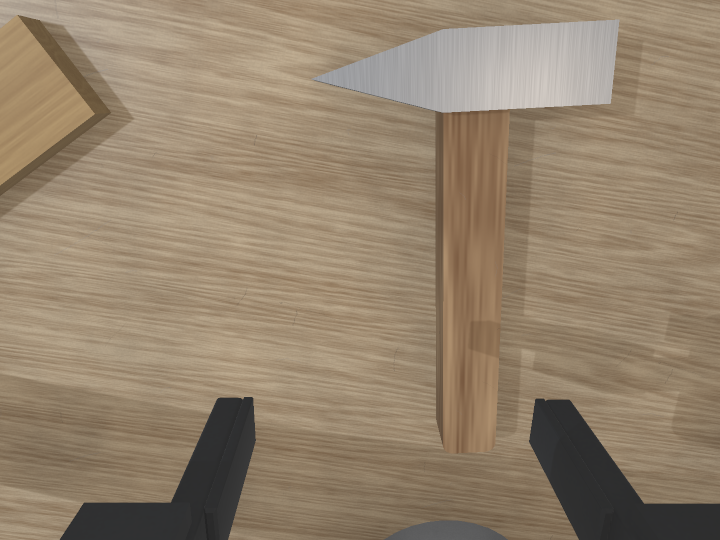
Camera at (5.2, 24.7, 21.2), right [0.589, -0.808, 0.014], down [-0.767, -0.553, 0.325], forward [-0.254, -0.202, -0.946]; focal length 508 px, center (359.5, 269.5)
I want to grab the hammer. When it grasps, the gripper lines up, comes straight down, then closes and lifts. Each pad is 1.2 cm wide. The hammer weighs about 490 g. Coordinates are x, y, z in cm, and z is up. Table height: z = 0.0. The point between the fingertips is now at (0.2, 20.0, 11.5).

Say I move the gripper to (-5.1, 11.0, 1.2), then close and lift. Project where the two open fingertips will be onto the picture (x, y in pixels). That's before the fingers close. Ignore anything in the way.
(393, 460) and (523, 461)

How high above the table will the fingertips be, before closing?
1.2 cm

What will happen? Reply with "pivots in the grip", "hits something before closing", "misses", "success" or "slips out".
misses
